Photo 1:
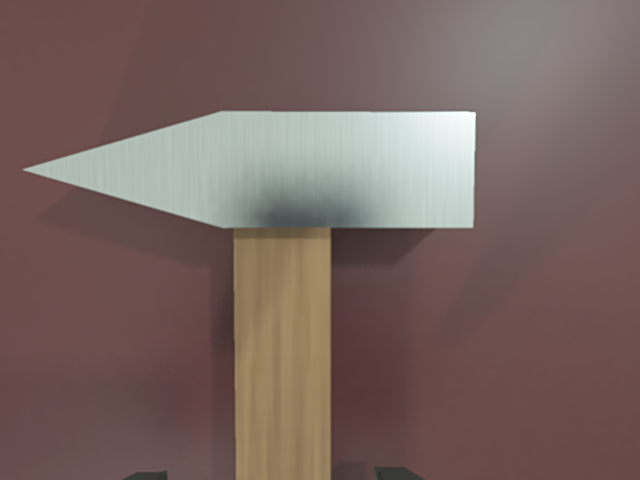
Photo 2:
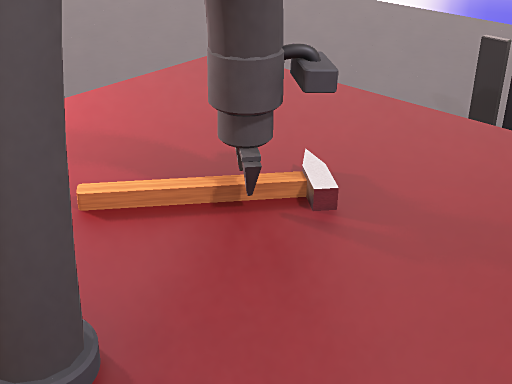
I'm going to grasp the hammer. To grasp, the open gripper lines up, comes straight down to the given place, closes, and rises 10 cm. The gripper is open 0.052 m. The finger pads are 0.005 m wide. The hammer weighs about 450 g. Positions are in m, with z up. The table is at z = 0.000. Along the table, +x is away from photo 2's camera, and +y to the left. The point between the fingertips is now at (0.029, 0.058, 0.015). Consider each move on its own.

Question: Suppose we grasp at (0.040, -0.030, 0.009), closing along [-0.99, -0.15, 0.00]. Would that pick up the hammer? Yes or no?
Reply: No

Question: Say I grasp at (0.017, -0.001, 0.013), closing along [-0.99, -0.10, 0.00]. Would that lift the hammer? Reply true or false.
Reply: false

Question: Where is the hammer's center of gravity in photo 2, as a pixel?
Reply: (300, 183)

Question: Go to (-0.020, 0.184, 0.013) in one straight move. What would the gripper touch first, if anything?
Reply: The hammer

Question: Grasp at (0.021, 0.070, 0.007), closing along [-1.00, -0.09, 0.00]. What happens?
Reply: It swings in the fingers, since they grip too far from its center of mass.

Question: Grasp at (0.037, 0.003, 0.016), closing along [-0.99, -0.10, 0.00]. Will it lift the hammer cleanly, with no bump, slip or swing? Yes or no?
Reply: Yes

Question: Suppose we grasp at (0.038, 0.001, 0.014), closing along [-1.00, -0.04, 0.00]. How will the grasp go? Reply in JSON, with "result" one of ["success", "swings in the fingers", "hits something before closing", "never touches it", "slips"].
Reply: {"result": "success"}
